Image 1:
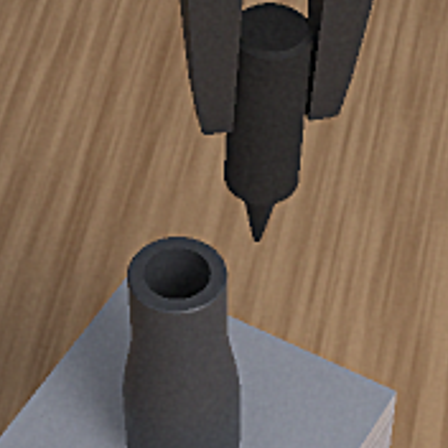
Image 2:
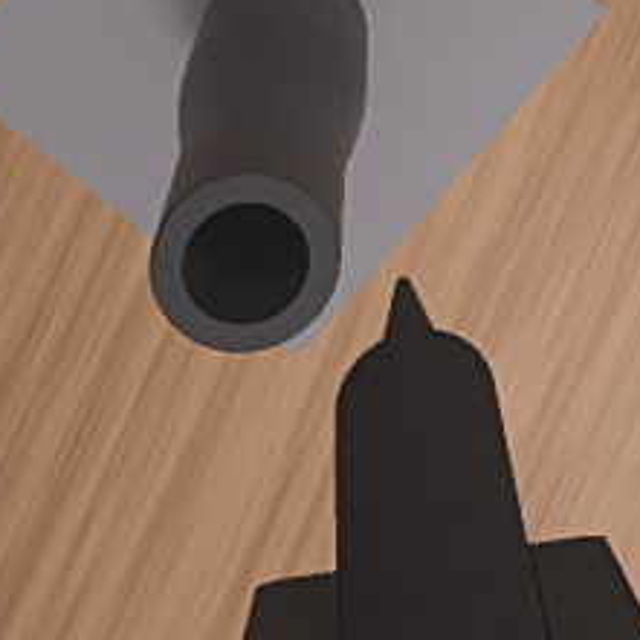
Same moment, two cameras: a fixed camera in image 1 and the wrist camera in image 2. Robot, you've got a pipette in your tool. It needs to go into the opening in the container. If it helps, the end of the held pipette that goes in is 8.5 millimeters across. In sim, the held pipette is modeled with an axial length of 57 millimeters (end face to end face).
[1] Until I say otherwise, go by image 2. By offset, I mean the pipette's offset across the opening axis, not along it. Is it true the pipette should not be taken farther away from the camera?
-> No
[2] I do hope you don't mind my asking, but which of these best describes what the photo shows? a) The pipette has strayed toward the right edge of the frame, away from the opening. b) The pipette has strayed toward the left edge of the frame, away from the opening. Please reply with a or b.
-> a
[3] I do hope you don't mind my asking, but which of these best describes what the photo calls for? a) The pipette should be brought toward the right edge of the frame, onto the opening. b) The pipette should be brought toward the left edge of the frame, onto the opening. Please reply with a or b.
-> b
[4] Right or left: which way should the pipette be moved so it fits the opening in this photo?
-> left
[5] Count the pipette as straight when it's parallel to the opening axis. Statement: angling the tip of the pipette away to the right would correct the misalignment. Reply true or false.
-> true
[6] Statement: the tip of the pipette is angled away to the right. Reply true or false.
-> false
